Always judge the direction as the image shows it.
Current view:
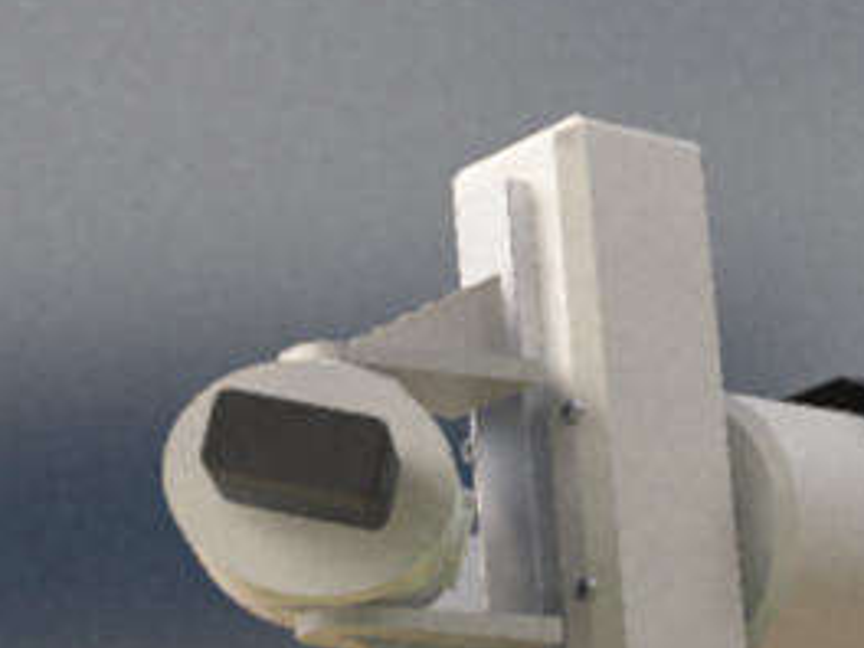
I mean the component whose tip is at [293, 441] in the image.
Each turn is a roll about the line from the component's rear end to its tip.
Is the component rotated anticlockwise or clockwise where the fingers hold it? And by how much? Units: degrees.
Clockwise, 17 degrees
